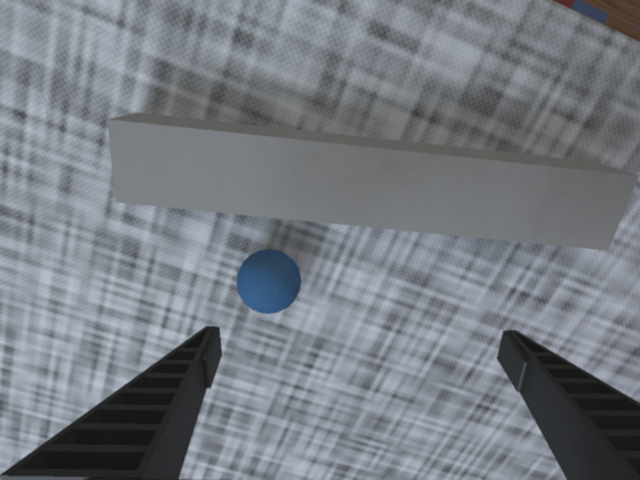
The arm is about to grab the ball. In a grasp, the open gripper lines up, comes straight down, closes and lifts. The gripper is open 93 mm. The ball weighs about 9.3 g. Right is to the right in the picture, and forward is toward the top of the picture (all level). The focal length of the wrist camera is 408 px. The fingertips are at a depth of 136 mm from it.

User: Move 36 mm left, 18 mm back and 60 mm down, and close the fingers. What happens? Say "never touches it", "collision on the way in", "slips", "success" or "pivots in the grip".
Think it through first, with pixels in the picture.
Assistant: Open fingertips: [178, 295] and [369, 297]
Their height above the table: 17 mm
Way in: clear.
The fingers overlap it by 14 mm from their tips.
Width at the pads: 29 mm
Once gripped, the pads press on it about 15° from head-on.
Weight: about 9.3 g
Center of mass: [269, 281], 8 mm horizontally from the middle of where it's gripped
The pads can hold that.
Answer: success
